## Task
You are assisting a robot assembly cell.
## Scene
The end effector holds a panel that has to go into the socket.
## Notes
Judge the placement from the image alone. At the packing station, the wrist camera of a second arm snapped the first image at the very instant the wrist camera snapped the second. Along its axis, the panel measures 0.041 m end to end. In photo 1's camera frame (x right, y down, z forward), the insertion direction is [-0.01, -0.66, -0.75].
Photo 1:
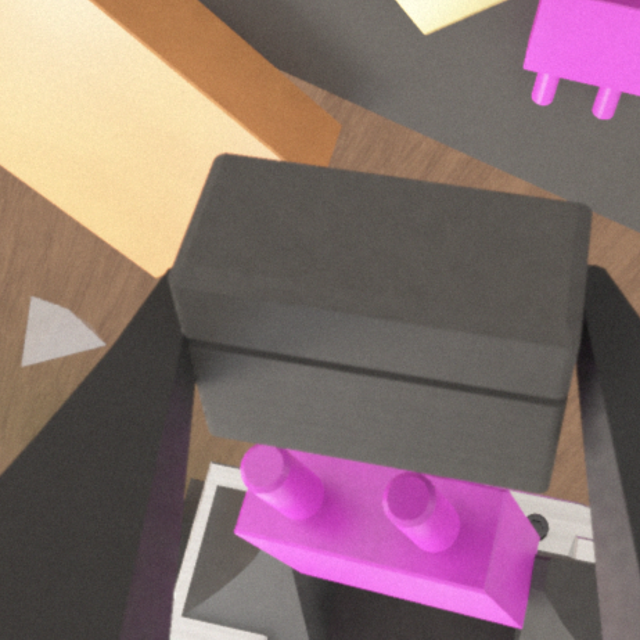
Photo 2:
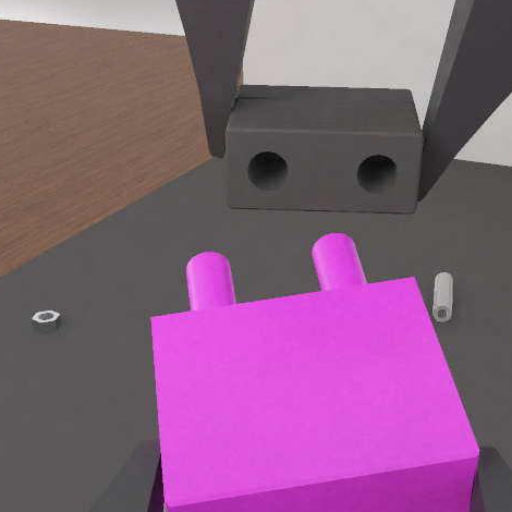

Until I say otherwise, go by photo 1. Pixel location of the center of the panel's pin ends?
(334, 481)
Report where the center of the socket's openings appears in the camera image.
(388, 399)
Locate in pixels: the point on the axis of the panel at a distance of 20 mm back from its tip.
(381, 522)
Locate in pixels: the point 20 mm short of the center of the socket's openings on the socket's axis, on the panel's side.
(390, 498)
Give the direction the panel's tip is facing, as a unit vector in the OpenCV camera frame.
[-0.24, -0.49, -0.84]
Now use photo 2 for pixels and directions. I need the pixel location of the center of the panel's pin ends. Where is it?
(270, 256)
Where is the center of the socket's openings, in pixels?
(322, 172)
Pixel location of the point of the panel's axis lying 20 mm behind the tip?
(294, 366)
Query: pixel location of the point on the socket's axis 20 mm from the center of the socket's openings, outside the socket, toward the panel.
(321, 228)
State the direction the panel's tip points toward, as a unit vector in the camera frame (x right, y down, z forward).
[-0.15, -0.72, 0.68]
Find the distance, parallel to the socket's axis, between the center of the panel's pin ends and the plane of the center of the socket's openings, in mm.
24 mm
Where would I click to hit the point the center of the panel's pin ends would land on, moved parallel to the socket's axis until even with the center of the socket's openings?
(278, 187)
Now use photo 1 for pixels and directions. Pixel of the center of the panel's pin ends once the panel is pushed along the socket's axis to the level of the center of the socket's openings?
(321, 362)
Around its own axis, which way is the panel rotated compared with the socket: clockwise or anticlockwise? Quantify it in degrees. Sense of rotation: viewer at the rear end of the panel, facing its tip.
6° anticlockwise
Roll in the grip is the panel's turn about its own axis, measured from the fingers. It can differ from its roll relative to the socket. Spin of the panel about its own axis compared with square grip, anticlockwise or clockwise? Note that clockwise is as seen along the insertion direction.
anticlockwise
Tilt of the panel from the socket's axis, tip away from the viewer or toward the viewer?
toward
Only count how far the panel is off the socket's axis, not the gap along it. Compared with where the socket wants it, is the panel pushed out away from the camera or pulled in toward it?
Pushed out
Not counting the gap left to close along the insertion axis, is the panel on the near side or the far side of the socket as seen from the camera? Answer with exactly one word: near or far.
far
